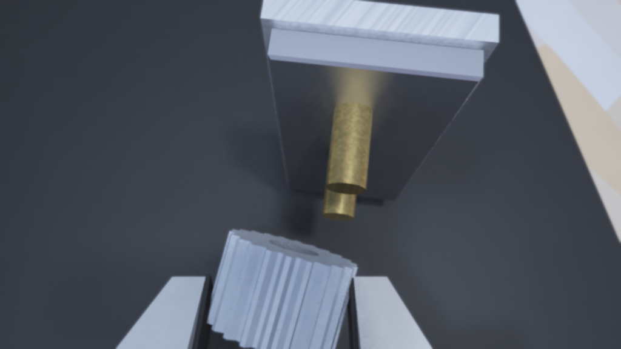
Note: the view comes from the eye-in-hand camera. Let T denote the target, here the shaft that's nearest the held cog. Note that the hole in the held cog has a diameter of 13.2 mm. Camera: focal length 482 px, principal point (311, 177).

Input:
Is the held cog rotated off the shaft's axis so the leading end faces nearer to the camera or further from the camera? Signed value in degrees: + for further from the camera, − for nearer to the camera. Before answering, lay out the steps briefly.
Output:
If it were straight, the held cog would be seen about 82° from end-on
It's seen about 97° from end-on
Its back end leans 97 - 82 = 15° further from the camera, so its leading end points nearer to the camera
=> -15
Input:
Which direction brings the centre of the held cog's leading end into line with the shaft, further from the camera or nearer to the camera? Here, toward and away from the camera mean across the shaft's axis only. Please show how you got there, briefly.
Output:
Leading end at (293, 247), shaft at (345, 188)
Gap along the axis ≈ 18.2 mm
Pushed straight on, it lands at (302, 180)
Its miss has a component of 3.8 px nearer to the camera
Scale that way ≈ 1.03 px/mm
Offset = 3.8 / 1.03 = 3.7 mm
=> Further
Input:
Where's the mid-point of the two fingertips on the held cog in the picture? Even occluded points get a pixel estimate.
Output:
(280, 285)
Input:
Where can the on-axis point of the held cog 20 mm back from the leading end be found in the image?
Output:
(272, 323)
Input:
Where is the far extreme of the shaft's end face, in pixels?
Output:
(344, 193)
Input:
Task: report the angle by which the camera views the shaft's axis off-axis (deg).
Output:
74°
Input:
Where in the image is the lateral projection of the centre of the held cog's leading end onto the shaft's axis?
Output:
(339, 255)
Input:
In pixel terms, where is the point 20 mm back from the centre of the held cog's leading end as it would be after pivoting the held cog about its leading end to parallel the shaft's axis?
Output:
(283, 329)
